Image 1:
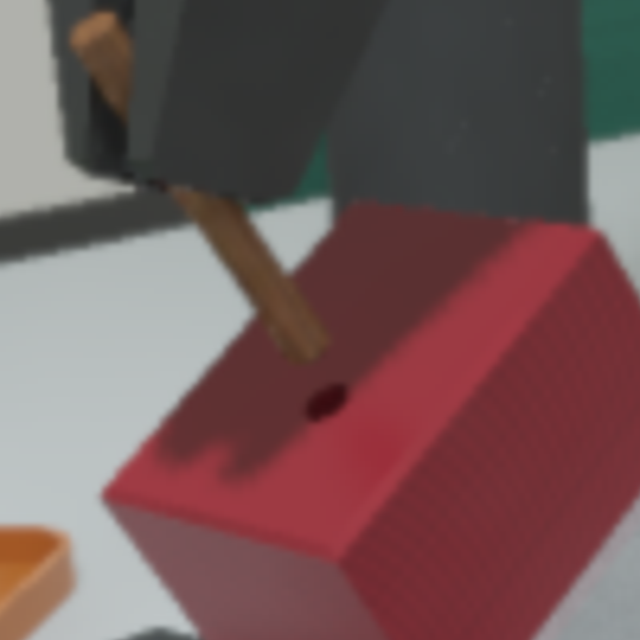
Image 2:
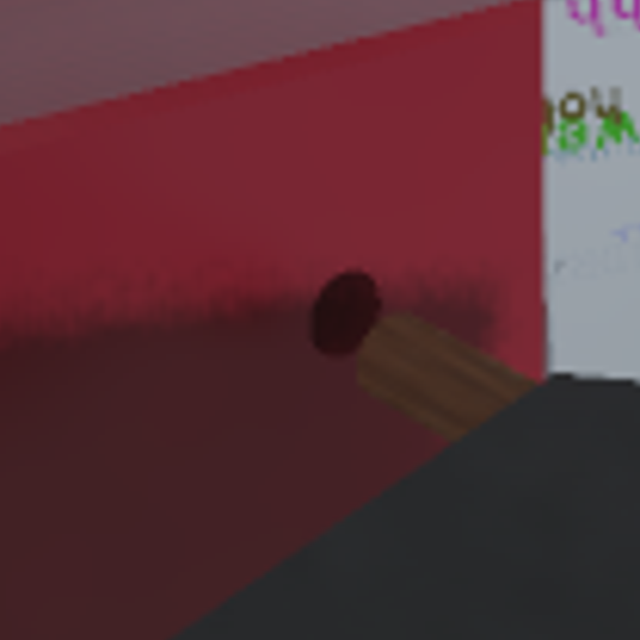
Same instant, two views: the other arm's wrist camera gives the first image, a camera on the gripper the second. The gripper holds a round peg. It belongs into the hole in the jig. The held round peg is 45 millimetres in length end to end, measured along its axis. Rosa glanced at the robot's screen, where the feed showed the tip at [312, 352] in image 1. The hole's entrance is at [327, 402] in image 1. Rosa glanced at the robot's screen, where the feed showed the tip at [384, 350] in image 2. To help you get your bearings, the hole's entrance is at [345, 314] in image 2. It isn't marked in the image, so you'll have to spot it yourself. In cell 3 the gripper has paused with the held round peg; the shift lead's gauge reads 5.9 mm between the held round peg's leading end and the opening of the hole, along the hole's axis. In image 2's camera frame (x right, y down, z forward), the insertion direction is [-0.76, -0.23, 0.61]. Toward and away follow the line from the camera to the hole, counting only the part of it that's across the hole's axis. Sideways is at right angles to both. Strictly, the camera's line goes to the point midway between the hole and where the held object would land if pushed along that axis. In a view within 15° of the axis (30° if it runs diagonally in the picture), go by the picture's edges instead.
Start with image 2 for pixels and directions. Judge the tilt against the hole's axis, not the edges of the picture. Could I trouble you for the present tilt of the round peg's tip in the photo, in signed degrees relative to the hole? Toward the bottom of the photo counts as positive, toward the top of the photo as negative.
-4°
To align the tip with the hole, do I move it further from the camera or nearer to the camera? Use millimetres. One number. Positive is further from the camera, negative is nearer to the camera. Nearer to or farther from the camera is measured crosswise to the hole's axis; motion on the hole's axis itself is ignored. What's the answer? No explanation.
1.5
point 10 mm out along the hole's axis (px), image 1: [284, 337]
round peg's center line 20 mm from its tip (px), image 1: [217, 214]
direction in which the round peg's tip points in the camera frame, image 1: [0.51, 0.76, 0.41]
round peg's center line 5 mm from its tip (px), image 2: [439, 381]
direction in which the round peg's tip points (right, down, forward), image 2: [-0.74, -0.30, 0.60]
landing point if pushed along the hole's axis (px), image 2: [322, 323]
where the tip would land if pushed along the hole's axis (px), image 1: [336, 390]
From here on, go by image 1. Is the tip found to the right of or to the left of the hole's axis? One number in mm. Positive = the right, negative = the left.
1.6
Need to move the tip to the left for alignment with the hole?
yes
